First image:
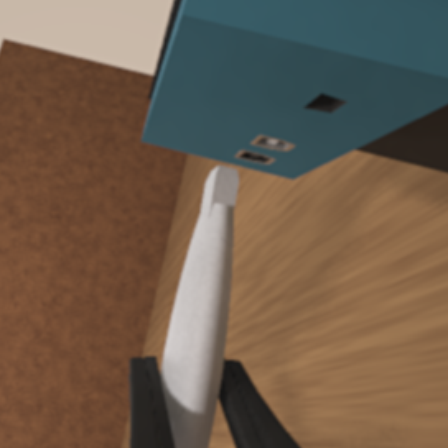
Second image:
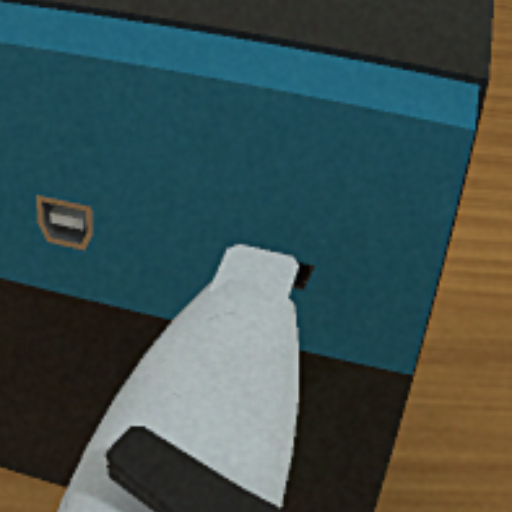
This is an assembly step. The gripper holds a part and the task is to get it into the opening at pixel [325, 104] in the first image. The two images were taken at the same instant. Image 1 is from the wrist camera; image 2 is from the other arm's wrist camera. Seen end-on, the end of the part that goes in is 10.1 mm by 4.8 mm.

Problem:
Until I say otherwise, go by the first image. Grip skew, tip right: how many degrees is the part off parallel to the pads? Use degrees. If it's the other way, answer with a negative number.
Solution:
9.3
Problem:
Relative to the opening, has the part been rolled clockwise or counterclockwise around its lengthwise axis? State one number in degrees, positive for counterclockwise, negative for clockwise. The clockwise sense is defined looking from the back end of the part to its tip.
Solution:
-1.1
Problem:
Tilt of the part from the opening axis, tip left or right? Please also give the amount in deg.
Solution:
3.8° left
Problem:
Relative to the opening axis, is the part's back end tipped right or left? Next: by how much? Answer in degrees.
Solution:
3.8° right
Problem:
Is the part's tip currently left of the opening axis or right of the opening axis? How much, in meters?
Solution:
0.0164 m left
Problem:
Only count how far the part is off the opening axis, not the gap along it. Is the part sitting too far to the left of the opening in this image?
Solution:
Yes
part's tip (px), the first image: [224, 170]
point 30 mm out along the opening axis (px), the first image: [293, 245]
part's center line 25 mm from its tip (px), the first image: [203, 292]
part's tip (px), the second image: [265, 260]
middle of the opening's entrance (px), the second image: [280, 271]
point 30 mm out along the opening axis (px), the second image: [232, 398]
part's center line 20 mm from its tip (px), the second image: [225, 363]
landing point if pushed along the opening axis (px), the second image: [293, 189]
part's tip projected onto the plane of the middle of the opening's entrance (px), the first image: [245, 83]
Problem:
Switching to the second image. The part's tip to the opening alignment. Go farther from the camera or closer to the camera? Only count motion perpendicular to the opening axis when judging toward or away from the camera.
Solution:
farther
